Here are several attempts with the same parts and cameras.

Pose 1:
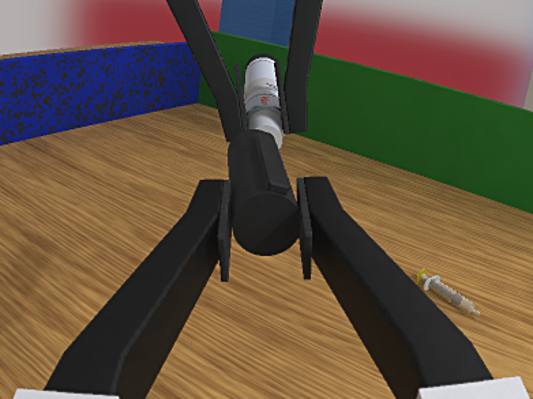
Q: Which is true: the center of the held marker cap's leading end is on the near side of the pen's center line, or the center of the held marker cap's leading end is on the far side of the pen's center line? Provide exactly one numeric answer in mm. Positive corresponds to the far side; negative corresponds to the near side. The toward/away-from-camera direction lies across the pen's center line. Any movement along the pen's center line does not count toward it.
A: -2.5
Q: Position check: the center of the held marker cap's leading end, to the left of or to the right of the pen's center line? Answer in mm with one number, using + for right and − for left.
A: -4.6
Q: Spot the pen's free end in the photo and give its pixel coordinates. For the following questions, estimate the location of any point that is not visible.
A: x=266, y=151
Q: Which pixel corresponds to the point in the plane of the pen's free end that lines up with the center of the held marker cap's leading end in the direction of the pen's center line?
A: x=253, y=145
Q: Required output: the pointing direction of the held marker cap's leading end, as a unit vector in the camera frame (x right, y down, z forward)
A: [-0.07, -0.35, 0.93]

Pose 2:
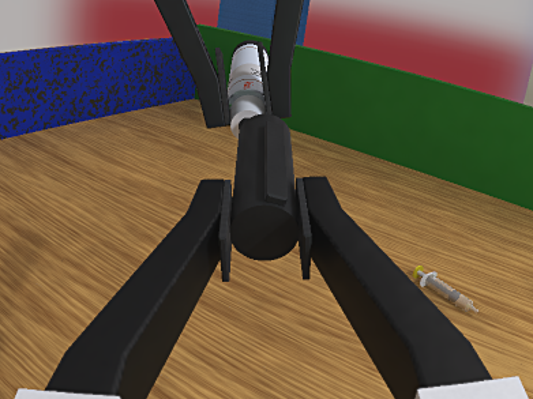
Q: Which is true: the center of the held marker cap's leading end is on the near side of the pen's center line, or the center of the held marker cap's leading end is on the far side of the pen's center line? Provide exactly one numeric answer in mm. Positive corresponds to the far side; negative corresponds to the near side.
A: -0.3
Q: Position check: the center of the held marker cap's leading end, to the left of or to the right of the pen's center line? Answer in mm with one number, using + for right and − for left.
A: 5.7
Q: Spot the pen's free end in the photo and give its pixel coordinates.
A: x=247, y=137
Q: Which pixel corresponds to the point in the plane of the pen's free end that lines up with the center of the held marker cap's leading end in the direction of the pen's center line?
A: x=264, y=136
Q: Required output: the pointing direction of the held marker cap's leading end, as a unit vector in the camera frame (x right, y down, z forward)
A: [0.01, -0.49, 0.87]

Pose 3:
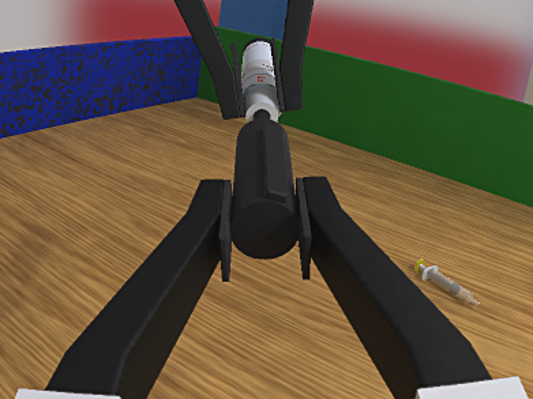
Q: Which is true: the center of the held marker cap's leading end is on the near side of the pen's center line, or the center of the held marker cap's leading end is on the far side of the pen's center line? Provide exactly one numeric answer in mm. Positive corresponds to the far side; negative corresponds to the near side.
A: 0.0
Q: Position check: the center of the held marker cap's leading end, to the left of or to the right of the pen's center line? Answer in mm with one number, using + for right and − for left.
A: 0.0
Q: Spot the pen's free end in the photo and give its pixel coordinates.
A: x=262, y=127
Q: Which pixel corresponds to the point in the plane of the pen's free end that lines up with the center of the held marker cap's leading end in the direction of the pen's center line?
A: x=262, y=127
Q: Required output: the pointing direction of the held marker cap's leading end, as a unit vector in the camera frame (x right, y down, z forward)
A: [0.00, -0.45, 0.89]

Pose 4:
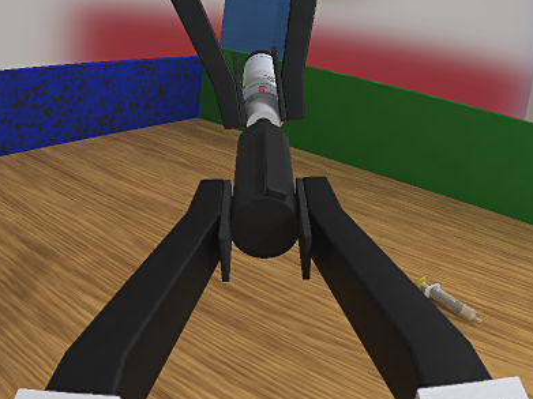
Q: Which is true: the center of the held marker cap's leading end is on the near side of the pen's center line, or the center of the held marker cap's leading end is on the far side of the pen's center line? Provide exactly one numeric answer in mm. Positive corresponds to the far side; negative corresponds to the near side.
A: 0.0
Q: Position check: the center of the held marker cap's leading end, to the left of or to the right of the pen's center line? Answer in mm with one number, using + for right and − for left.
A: -0.2
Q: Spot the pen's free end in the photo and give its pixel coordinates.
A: x=263, y=135
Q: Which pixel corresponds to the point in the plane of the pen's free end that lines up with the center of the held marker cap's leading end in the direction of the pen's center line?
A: x=262, y=135
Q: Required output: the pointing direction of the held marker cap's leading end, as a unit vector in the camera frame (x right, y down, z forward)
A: [0.00, -0.41, 0.91]

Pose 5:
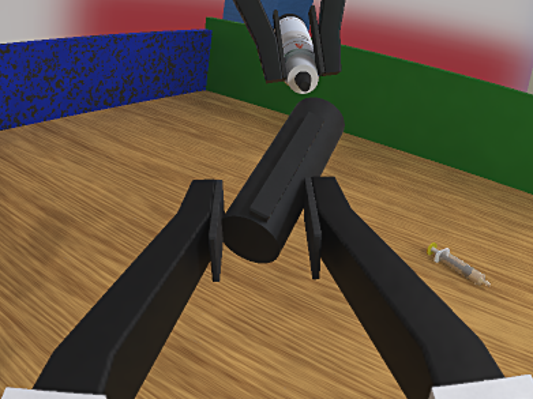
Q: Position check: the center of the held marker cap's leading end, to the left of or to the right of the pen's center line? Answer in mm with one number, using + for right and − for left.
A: 1.7
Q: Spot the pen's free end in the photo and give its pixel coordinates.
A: x=305, y=86
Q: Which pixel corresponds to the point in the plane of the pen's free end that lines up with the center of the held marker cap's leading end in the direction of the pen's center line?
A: x=309, y=86
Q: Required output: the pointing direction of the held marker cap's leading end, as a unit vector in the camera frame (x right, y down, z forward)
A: [0.41, -0.63, 0.66]

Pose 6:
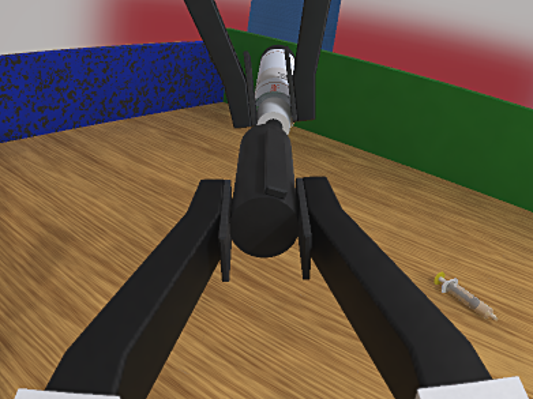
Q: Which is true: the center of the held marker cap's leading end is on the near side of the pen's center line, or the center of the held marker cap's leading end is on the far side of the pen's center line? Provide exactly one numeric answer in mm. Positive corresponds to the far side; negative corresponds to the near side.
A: 0.8
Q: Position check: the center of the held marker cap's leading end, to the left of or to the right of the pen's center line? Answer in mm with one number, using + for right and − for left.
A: -2.1
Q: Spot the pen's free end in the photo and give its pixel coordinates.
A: x=272, y=137
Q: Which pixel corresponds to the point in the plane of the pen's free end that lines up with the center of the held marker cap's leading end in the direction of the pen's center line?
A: x=266, y=139
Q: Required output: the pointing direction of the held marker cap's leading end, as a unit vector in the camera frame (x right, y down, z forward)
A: [0.02, -0.40, 0.92]

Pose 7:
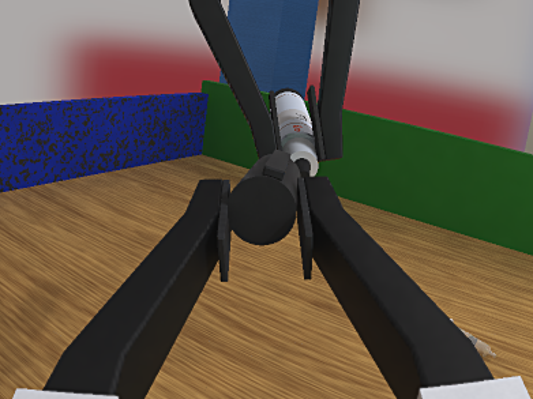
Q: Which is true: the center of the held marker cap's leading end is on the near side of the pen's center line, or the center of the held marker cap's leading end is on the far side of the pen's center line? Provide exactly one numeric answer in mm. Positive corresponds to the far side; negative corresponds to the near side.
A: -1.9
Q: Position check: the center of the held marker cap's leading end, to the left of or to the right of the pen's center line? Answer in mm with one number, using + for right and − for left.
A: -9.7
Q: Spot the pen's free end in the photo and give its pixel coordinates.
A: x=303, y=176
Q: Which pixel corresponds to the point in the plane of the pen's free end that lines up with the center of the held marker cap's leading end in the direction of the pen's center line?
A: x=275, y=176
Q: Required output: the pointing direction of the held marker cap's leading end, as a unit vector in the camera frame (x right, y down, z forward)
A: [0.10, -0.12, 0.99]
